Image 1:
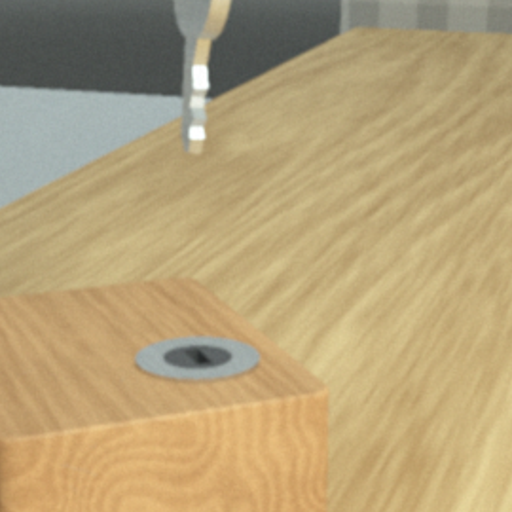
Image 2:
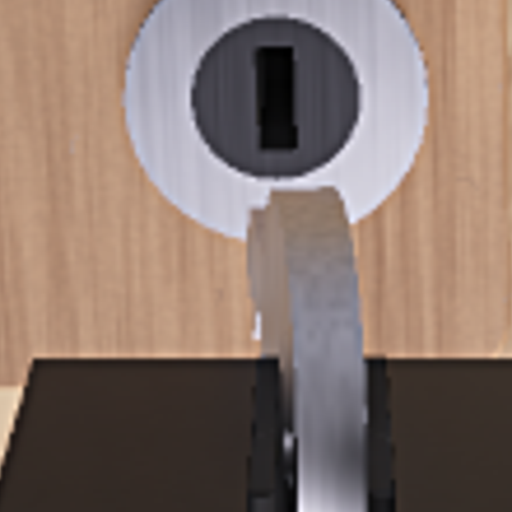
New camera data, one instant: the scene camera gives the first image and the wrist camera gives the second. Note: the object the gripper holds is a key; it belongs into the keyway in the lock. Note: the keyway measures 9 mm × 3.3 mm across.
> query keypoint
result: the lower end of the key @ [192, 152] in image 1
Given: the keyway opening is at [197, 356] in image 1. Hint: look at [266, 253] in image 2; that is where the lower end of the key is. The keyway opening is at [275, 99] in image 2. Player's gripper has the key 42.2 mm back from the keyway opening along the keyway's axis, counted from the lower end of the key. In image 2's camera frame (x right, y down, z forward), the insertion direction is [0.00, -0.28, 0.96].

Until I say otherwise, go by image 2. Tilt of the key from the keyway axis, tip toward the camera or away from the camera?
Away

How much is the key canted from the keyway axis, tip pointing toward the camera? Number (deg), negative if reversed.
-4

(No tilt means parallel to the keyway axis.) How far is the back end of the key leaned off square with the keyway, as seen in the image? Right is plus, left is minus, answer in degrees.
5°

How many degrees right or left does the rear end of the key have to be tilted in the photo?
5° left.

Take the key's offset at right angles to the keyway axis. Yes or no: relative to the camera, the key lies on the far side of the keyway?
No

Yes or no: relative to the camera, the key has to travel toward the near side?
No
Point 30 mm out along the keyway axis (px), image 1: [195, 214]
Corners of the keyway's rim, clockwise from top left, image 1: [182, 351], [198, 349], [212, 362], [197, 364]
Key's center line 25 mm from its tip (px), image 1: [199, 20]
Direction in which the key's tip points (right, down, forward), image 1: [-0.07, 0.96, 0.28]
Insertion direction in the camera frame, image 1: [-0.01, 0.93, 0.37]
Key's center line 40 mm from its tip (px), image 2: [320, 455]
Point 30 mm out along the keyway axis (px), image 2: [269, 209]
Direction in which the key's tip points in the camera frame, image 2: [-0.10, -0.22, 0.97]
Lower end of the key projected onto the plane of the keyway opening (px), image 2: [276, 90]
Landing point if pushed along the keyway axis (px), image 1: [196, 355]
